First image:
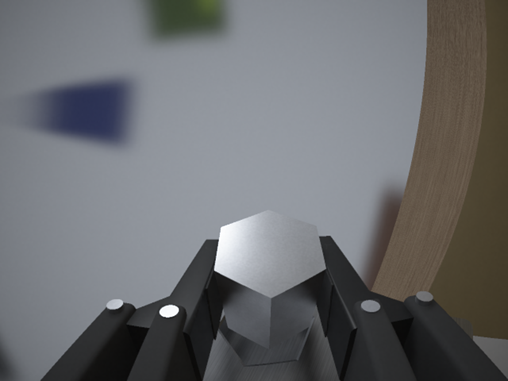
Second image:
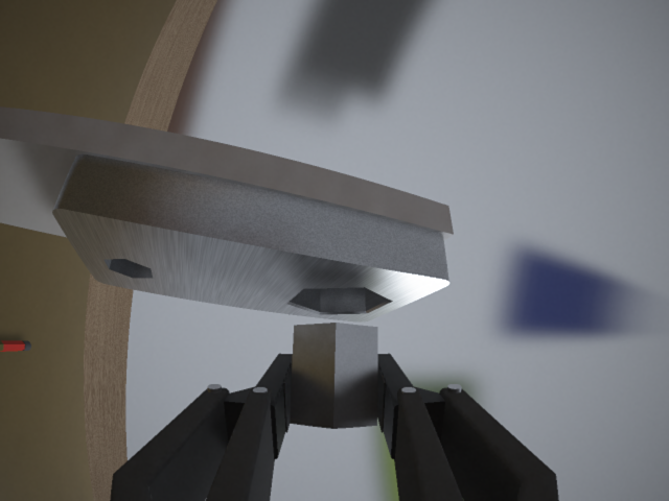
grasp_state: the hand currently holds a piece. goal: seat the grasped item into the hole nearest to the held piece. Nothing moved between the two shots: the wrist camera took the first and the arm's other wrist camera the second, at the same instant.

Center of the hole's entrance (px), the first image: (265, 324)
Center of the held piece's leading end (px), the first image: (268, 308)
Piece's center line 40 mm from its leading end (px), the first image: (269, 247)
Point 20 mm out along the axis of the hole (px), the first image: (265, 305)
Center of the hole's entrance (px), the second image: (338, 302)
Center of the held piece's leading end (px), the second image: (335, 329)
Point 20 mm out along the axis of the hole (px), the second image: (338, 348)
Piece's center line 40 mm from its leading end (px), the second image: (333, 421)
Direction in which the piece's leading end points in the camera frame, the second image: [0.02, -0.93, 0.37]
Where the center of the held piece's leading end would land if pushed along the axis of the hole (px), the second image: (336, 304)
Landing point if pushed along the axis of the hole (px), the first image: (268, 318)

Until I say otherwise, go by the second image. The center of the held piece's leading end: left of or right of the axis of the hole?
Left

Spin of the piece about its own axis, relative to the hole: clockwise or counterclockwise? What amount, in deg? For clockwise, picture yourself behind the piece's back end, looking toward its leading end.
Counterclockwise, 24°

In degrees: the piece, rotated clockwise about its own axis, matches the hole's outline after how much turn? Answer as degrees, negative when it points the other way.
24

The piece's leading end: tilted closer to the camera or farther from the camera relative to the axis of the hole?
Closer

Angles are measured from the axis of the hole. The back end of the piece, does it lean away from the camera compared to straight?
Yes

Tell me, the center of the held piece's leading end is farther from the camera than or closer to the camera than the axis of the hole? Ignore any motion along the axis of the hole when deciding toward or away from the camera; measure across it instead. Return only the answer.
Farther

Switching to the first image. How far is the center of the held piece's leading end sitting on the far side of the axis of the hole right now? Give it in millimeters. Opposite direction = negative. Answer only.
3

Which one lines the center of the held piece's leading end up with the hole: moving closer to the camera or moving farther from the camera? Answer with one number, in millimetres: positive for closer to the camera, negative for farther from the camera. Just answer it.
3
